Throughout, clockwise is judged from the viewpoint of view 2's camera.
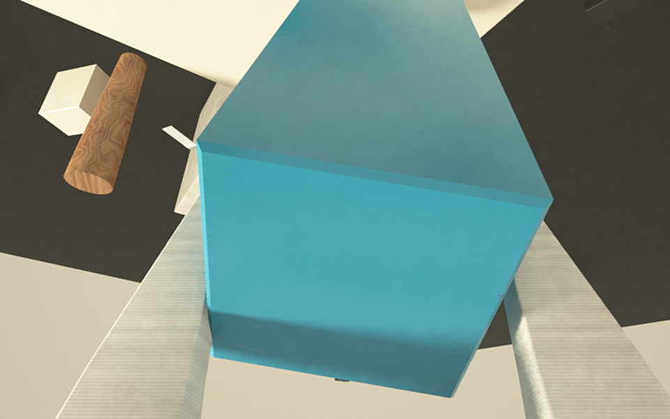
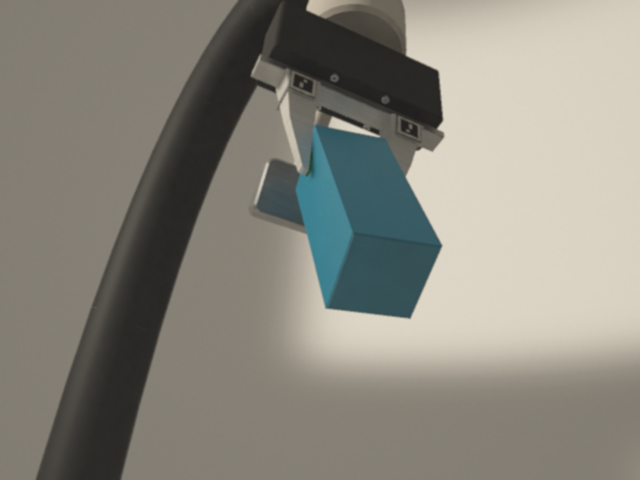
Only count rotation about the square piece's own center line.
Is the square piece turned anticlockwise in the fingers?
yes
